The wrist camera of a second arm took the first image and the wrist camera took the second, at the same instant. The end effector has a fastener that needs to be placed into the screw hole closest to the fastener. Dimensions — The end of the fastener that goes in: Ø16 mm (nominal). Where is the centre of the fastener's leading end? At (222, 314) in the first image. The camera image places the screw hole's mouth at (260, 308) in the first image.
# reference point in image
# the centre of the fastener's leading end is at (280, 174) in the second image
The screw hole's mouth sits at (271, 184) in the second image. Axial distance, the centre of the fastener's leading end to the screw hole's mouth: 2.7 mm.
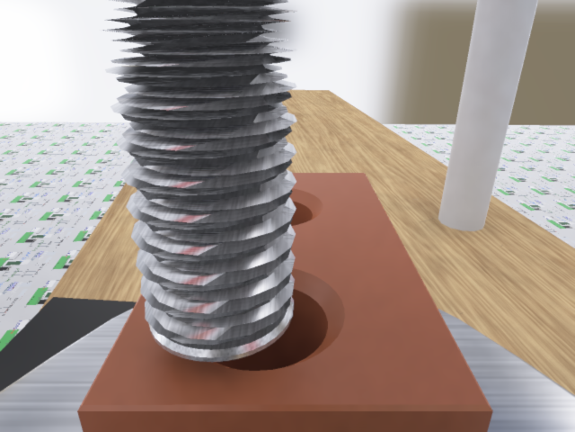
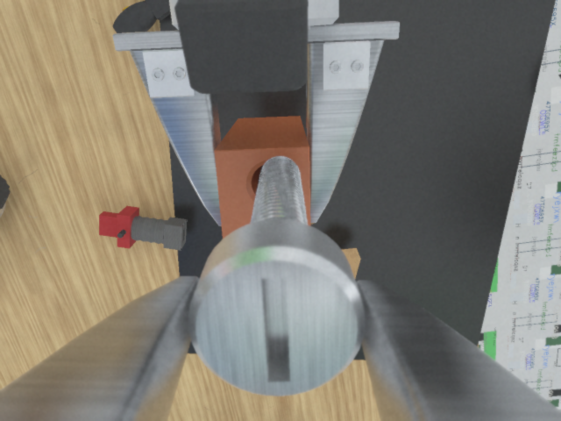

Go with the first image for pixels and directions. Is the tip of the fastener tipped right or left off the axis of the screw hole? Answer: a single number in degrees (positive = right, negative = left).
0
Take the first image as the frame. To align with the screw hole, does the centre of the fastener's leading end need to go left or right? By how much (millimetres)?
4 mm right
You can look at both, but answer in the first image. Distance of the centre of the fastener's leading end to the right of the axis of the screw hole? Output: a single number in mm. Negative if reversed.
-4
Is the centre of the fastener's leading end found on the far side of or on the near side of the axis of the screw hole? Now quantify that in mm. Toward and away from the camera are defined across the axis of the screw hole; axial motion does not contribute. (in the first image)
4 mm to the near side
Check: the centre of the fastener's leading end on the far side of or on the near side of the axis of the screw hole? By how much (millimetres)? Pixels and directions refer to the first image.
4 mm to the near side
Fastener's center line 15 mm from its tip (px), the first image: (213, 185)
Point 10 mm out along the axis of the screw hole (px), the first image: (258, 235)
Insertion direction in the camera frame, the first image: [0.00, 0.91, 0.41]
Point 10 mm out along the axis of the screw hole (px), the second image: (270, 192)
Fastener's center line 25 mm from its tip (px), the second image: (279, 193)
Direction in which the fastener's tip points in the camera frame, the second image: [0.01, -0.34, 0.94]
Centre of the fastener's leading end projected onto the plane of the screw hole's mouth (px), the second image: (280, 172)
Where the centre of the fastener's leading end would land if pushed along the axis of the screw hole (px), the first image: (224, 334)
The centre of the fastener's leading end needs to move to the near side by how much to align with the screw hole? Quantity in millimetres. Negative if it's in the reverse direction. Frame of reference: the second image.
-5
